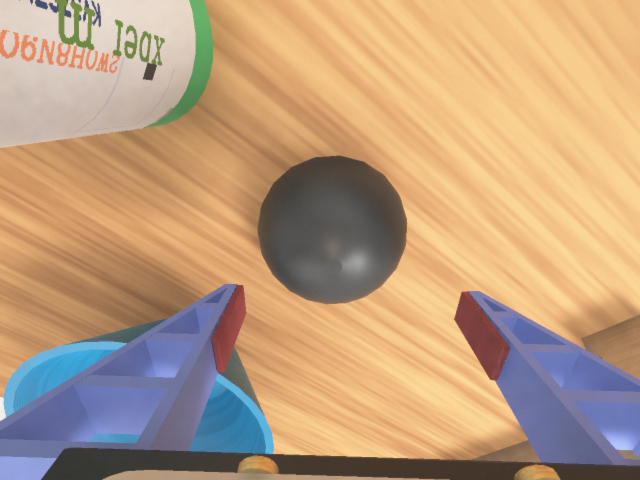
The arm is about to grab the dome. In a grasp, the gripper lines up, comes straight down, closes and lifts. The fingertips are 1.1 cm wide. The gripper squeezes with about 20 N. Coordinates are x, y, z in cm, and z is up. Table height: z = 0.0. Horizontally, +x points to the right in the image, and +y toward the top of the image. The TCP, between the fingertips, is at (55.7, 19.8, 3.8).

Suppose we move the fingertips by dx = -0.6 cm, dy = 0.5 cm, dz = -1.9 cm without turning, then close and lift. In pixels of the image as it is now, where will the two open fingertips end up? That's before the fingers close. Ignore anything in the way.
(240, 256) and (423, 261)

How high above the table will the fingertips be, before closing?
2.0 cm

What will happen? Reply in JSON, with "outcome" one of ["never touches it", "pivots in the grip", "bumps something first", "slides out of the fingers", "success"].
{"outcome": "slides out of the fingers"}

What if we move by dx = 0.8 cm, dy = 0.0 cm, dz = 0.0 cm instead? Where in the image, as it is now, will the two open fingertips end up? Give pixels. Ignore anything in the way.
(271, 299) and (483, 305)

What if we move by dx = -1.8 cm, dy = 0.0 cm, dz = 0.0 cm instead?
(189, 298) and (400, 304)

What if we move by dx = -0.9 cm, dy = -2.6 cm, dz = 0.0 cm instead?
(227, 357) and (416, 363)

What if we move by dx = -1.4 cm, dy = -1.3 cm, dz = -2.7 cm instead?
(230, 284) and (391, 289)

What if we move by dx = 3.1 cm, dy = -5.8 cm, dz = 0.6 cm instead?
(338, 433) and (516, 438)

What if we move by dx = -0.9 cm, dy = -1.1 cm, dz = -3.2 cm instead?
(246, 273) and (401, 278)

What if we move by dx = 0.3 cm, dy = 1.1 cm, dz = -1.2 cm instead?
(258, 252) and (457, 257)
